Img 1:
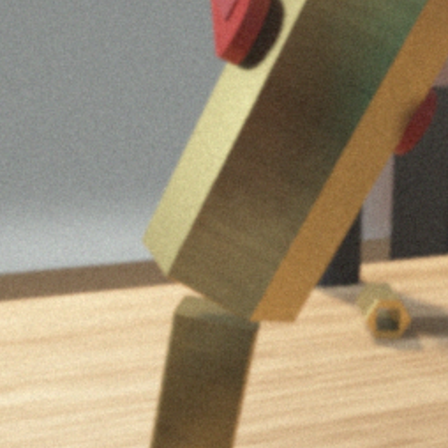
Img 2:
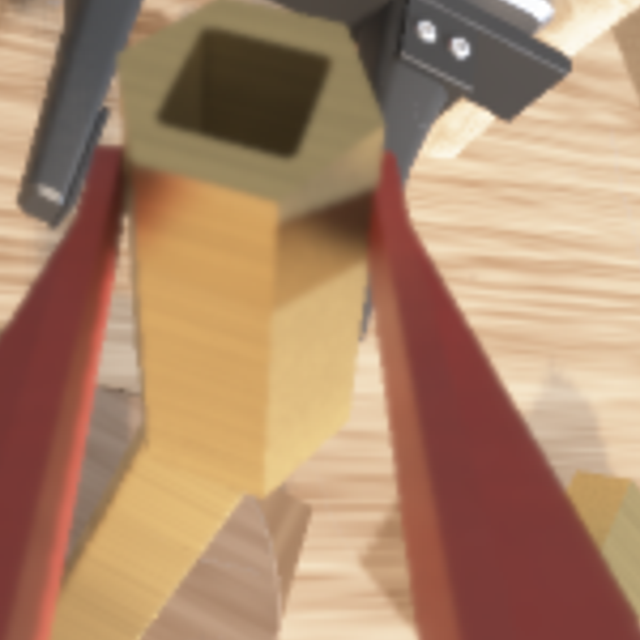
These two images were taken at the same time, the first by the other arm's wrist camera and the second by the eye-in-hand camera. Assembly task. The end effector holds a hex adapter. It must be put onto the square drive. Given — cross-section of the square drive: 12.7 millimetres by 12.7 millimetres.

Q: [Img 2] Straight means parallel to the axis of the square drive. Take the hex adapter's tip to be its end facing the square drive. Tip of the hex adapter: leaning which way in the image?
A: Right
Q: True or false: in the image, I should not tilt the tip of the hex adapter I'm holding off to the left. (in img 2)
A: False
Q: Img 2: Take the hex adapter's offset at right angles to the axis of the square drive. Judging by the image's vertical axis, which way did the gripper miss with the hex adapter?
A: Up
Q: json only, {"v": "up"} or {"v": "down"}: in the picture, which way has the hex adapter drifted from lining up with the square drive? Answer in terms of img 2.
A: {"v": "up"}
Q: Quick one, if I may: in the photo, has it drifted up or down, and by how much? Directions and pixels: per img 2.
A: Up, 2 mm
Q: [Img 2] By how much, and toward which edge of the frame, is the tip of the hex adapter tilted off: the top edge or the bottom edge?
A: 5.5° toward the bottom edge
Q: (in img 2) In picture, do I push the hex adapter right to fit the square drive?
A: No
